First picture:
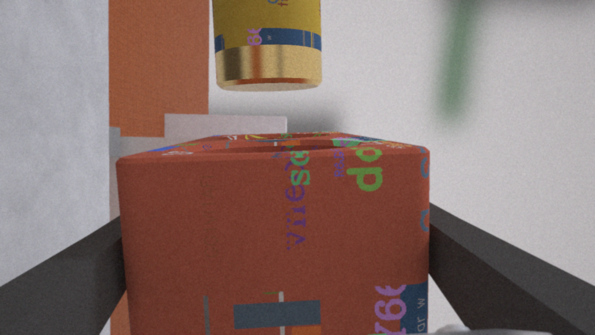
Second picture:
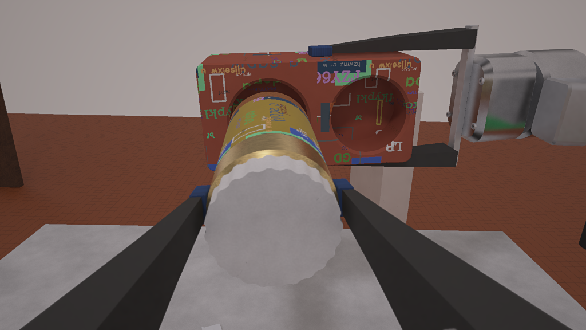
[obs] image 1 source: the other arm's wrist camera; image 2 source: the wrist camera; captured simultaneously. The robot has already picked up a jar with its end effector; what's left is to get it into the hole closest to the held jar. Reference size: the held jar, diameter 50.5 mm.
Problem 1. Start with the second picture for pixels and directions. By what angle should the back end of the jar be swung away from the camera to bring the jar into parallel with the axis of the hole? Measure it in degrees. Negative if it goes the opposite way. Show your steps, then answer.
Leading end at (269, 131)
50 mm back along its center line: (271, 161)
If it were straight, that would be at (271, 161)
The difference has a component of 0.0 px closer to the camera
At about 1.84 px/mm, that's 0.0 / 1.84 = 0.0 mm
Its back end leans asin(0.0 / 50) = 0° that way
=> 0
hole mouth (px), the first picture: (271, 136)
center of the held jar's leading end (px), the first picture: (270, 87)
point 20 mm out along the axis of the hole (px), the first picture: (270, 94)
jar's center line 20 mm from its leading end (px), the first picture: (268, 45)
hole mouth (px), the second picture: (269, 120)
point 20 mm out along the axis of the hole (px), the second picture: (269, 129)
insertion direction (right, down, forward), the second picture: [-0.07, -0.39, 0.92]
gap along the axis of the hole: 23.4 mm
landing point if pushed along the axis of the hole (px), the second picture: (269, 120)
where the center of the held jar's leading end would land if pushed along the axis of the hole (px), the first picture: (271, 136)
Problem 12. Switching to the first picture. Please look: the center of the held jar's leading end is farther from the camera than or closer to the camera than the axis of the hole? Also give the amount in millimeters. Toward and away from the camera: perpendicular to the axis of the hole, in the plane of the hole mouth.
0.0 mm
